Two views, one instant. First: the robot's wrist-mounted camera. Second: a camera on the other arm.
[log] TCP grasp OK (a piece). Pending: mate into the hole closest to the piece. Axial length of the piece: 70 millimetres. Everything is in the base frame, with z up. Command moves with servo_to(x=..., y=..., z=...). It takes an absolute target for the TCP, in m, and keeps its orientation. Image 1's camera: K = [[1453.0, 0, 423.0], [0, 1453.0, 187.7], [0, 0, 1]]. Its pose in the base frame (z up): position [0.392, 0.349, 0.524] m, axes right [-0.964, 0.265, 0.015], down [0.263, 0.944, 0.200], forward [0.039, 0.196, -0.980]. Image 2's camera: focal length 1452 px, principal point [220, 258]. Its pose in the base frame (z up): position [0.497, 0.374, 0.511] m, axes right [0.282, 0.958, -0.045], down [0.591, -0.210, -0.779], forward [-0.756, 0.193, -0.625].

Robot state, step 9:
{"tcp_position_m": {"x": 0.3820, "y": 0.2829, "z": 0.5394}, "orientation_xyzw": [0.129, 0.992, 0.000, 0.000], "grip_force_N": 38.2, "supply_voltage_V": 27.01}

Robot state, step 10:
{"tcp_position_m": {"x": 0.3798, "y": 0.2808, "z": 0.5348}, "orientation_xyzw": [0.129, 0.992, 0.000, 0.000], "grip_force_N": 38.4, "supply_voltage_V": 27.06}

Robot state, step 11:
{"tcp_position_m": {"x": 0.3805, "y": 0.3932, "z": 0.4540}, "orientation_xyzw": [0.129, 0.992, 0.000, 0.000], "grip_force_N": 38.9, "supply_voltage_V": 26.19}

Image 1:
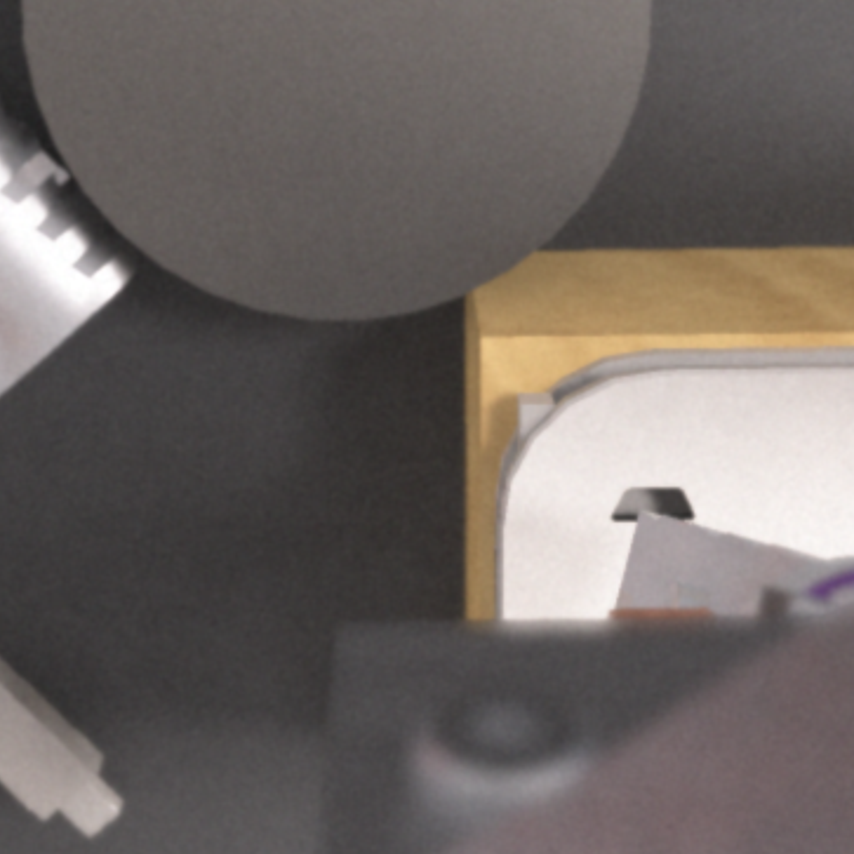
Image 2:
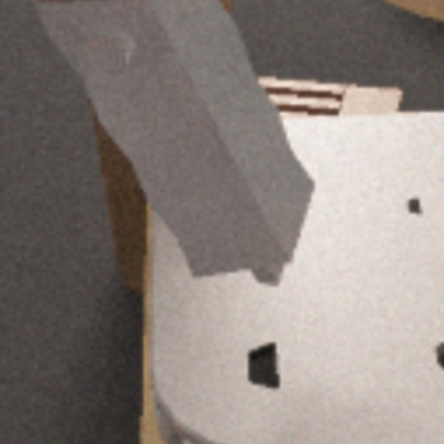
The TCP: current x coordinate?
0.3805
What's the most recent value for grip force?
38.9 N
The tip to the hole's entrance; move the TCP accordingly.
servo_to(x=0.3801, y=0.3918, z=0.4399)
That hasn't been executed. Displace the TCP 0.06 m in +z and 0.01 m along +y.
servo_to(x=0.3805, y=0.4032, z=0.5140)
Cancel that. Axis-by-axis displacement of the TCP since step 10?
{"x": 0.0007, "y": 0.1124, "z": -0.0808}
